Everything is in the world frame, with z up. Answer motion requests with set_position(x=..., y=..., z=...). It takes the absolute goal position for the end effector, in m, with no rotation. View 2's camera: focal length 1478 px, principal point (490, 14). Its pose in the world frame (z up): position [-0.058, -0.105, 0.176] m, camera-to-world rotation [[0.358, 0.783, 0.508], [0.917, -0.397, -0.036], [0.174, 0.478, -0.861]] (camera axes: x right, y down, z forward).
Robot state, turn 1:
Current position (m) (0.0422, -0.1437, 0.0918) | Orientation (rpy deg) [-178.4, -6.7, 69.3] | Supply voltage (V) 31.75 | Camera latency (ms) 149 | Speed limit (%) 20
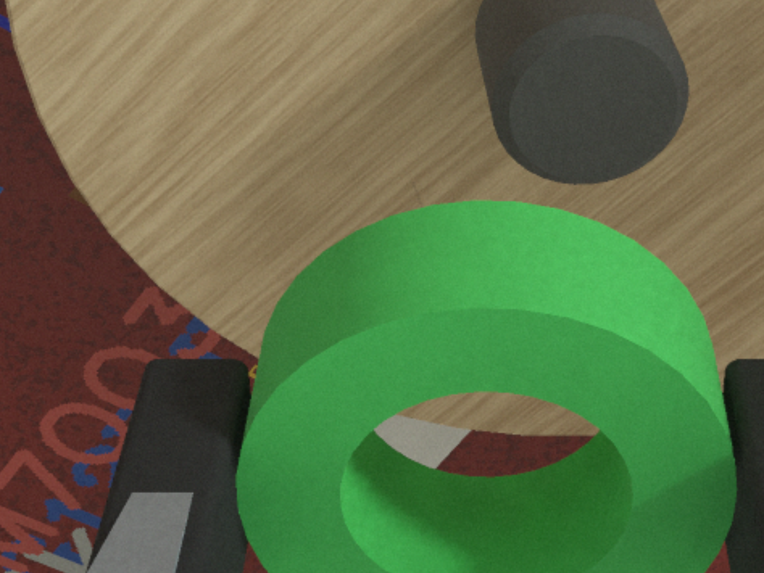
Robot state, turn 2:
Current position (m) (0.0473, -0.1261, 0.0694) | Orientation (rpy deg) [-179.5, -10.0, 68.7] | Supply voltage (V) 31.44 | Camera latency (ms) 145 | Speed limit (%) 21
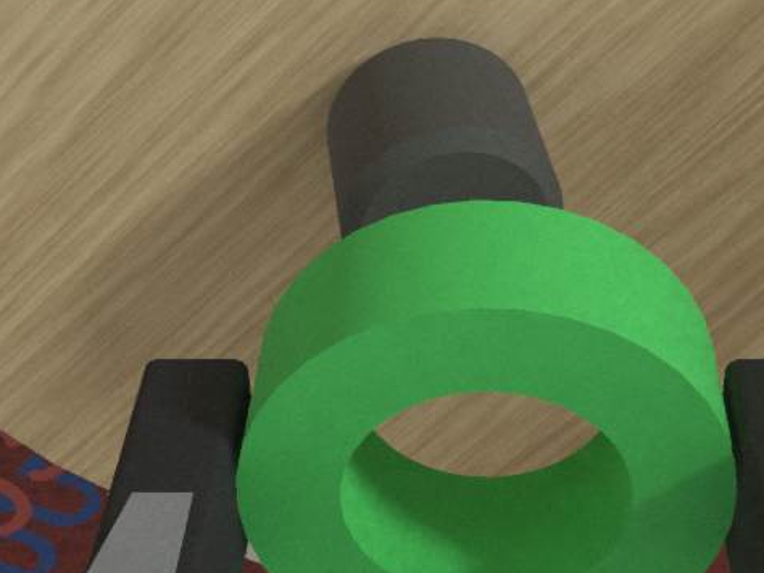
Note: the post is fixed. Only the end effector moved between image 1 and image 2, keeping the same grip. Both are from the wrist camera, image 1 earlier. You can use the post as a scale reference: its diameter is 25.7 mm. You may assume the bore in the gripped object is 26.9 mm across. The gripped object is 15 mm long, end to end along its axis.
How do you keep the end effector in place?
set_position(x=0.0473, y=-0.1261, z=0.0694)

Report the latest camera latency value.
145 ms

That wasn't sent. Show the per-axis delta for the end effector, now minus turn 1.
(0.0051, 0.0176, -0.0224)

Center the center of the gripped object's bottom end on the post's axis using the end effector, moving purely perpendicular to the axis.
set_position(x=0.0450, y=-0.1249, z=0.0694)
